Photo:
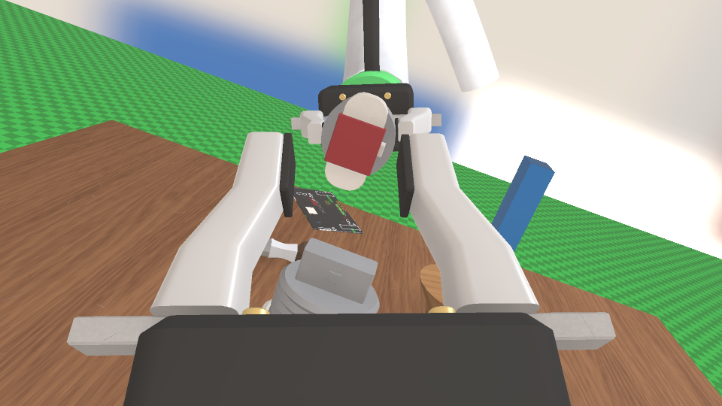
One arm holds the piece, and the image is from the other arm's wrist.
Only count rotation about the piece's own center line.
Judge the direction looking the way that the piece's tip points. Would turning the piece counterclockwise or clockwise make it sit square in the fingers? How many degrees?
Clockwise, 21°
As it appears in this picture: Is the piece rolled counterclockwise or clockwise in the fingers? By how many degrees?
Clockwise, 21°
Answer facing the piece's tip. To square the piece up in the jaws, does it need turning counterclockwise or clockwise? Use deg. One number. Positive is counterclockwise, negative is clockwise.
+21
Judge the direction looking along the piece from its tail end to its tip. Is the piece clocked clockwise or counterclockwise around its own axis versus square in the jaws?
Counterclockwise
